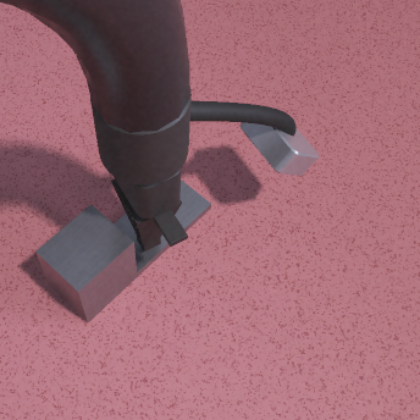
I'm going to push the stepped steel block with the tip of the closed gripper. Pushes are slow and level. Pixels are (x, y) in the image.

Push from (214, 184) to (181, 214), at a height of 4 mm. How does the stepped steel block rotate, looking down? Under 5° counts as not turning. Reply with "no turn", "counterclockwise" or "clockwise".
no turn
